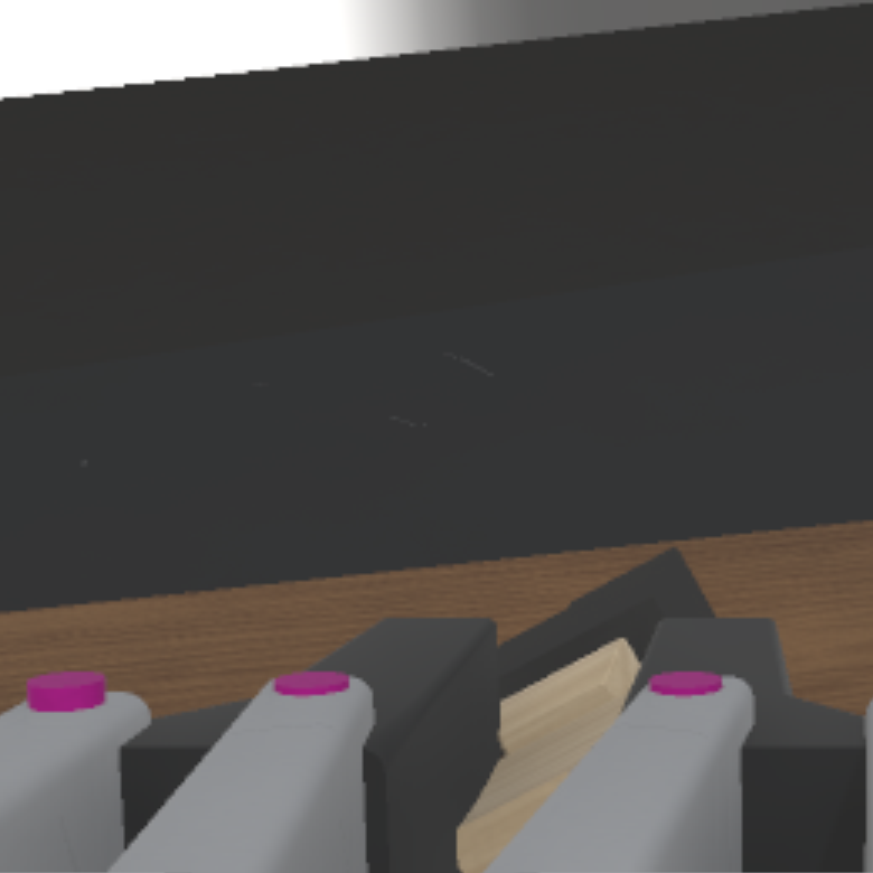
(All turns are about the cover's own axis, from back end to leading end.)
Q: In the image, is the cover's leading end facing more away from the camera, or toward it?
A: away
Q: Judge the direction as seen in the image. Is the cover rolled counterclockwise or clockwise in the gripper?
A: counterclockwise
